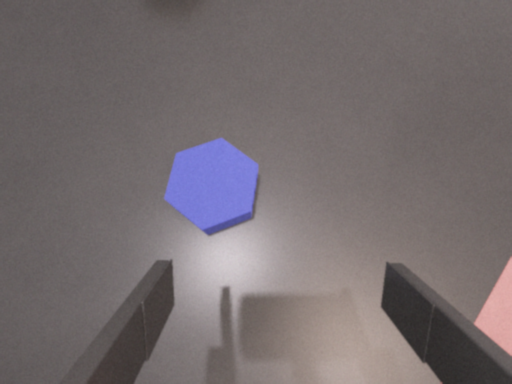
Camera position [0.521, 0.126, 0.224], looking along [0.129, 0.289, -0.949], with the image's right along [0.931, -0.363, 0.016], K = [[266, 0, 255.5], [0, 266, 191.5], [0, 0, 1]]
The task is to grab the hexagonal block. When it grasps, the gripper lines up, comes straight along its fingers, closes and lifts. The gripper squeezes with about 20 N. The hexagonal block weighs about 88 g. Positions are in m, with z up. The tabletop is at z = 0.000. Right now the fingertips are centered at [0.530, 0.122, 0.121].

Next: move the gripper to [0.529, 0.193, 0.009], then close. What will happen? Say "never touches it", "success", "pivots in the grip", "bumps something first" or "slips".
bumps something first

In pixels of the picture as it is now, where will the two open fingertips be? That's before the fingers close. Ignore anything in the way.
[186, 198] and [278, 199]

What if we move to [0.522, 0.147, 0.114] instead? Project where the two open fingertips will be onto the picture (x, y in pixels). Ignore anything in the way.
[142, 229] and [328, 231]

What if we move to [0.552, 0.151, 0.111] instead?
[210, 197] and [383, 199]

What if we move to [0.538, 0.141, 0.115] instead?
[183, 229] and [370, 232]

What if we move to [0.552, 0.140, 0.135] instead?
[209, 206] and [432, 209]

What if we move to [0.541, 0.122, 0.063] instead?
[221, 273] and [353, 275]

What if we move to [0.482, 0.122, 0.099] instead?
[76, 325] and [259, 327]

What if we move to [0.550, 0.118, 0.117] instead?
[231, 271] and [429, 274]
